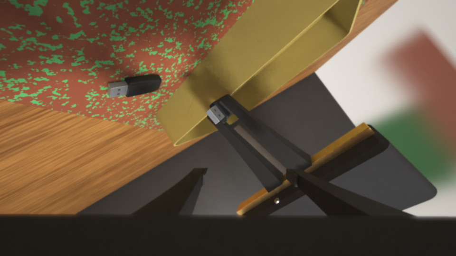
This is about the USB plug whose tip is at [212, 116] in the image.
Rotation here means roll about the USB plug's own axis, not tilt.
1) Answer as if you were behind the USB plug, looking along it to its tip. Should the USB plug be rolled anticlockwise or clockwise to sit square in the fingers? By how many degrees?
Clockwise, 7 degrees
